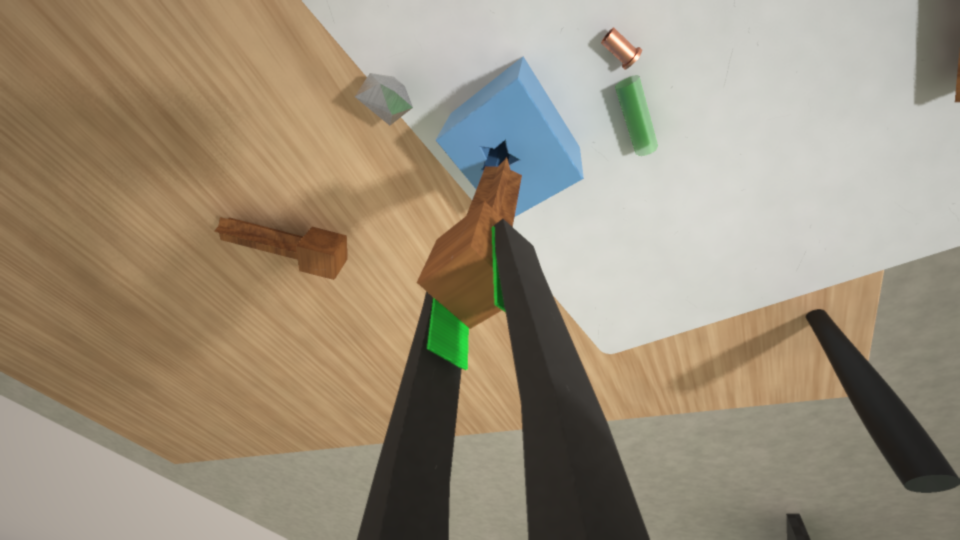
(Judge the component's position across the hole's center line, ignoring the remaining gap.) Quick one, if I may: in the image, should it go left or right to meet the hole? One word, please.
left
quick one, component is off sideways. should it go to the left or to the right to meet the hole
to the left
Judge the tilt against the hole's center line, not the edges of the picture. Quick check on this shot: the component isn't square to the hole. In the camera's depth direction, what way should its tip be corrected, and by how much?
Toward the camera, 4°
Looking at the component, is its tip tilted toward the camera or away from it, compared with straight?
away
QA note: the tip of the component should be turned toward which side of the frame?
Left
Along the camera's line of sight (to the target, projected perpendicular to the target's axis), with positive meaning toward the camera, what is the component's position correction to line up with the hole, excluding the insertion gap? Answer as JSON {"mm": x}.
{"mm": 4.6}
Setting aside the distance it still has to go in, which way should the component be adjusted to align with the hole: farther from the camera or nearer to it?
Nearer
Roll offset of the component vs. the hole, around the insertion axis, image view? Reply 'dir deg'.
ccw 6
